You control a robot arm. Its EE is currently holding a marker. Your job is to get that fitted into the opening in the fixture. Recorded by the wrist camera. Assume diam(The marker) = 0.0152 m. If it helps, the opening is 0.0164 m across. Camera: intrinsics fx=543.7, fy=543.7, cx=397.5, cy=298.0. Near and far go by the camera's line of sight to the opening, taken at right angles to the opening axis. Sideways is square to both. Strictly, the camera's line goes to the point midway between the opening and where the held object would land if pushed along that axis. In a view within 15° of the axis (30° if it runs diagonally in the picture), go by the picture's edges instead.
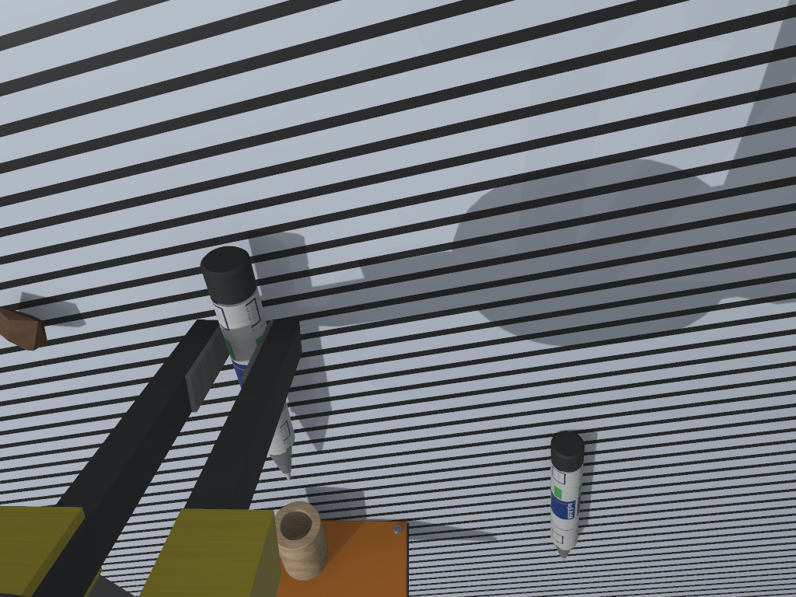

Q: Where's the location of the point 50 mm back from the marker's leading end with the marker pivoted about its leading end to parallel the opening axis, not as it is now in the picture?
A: (271, 418)

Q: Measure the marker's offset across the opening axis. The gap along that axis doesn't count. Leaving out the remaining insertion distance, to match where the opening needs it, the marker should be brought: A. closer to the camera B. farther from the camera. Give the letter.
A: A

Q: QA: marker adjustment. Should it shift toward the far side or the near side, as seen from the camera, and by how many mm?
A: Near side, 5.2 mm

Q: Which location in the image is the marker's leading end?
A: (288, 478)

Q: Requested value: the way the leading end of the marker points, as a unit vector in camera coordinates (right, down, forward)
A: [0.01, 0.73, 0.68]

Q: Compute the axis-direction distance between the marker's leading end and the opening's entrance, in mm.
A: 36.4 mm

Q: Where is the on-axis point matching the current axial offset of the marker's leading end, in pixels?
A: (285, 490)

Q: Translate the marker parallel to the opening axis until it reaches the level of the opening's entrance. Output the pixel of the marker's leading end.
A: (299, 513)

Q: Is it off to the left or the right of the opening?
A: right

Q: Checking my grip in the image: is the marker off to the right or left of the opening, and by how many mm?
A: Right, 3.1 mm

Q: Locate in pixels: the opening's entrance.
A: (296, 524)

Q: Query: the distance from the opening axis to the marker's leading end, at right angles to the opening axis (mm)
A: 6.0 mm
